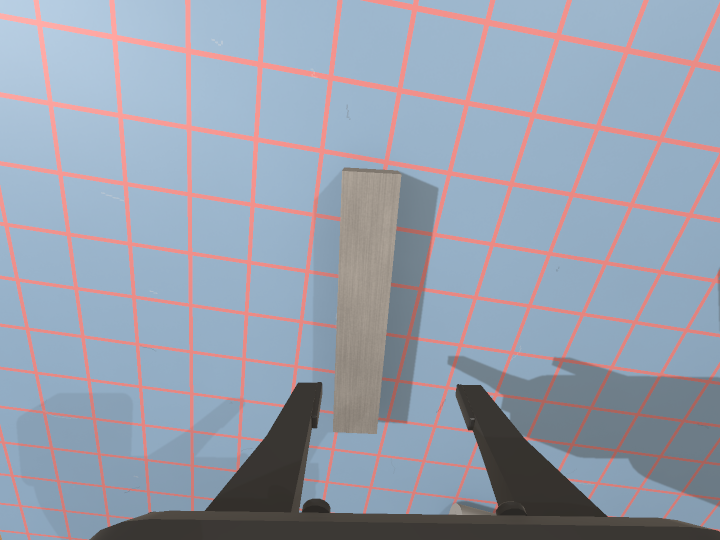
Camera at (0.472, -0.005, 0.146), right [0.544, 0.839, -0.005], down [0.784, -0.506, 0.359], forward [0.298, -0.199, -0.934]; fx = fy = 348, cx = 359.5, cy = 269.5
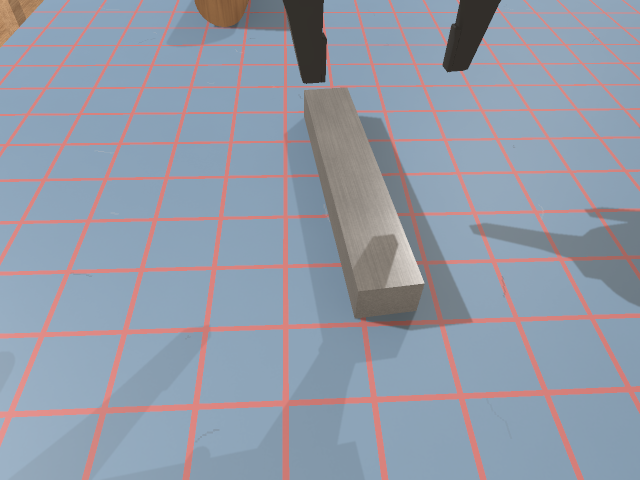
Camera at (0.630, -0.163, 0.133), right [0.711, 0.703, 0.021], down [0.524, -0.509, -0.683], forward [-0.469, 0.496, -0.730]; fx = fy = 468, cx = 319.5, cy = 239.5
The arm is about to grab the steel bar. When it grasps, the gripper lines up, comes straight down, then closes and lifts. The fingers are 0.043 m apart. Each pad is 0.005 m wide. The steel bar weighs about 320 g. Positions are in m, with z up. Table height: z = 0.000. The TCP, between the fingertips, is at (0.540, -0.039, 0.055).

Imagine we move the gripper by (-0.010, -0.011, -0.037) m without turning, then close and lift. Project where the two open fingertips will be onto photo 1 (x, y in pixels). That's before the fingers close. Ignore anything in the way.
(296, 323) and (398, 325)

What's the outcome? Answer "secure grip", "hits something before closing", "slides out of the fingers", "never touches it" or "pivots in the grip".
never touches it
